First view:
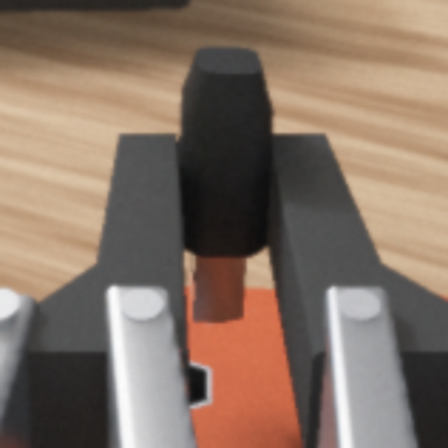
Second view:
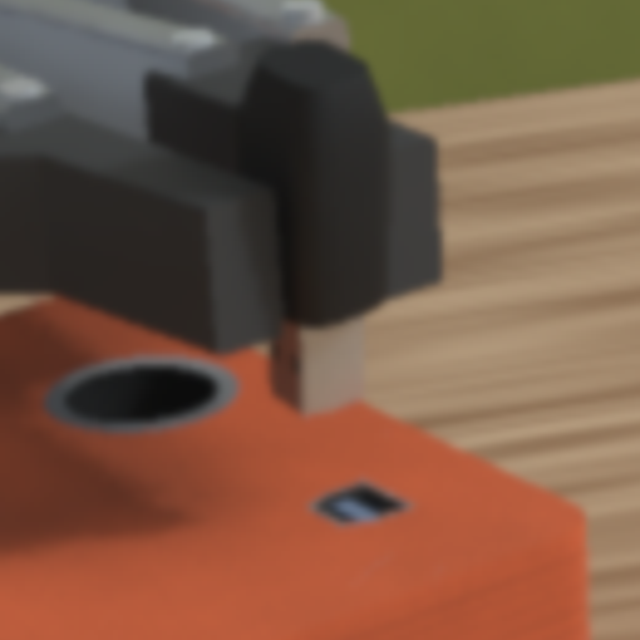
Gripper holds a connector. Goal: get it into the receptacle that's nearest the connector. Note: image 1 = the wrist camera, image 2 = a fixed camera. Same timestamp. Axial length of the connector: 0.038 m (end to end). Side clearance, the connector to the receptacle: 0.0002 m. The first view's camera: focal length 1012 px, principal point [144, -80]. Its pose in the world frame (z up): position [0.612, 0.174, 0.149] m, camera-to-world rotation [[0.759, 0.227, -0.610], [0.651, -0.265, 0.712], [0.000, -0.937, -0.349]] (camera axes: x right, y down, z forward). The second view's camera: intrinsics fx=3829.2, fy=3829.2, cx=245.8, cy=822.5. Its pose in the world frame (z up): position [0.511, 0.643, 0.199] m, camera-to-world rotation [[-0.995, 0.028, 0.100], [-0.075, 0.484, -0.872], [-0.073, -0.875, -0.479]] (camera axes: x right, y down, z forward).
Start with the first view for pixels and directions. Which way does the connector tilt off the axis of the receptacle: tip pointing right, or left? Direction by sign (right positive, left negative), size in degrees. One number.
-1
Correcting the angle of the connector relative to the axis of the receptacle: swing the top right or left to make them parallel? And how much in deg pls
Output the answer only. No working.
1° left
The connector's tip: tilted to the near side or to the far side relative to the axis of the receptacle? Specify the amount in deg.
8° to the near side
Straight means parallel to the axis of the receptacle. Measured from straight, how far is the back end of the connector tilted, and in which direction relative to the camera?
8°, away from the camera
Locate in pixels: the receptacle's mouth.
[181, 384]
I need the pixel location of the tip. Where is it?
[216, 307]
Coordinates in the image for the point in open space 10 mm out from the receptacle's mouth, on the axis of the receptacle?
[182, 331]
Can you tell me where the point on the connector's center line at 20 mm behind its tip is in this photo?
[222, 180]
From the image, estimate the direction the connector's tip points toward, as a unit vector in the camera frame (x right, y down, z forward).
[-0.03, 0.98, 0.21]
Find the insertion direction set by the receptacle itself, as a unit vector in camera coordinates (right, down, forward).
[0.00, 0.94, 0.35]
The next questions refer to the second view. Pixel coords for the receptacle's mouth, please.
[356, 505]
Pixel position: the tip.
[313, 395]
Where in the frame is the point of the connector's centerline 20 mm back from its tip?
[312, 224]
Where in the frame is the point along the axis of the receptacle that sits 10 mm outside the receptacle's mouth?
[351, 419]
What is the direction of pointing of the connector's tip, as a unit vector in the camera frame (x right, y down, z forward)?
[0.01, 0.81, 0.59]
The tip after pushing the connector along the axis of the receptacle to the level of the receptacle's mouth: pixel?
[321, 518]
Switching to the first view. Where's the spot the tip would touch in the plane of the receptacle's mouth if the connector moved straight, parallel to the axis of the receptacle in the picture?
[214, 383]
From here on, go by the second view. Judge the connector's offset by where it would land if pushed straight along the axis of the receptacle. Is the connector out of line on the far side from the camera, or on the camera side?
On the camera side, 3.0 mm.
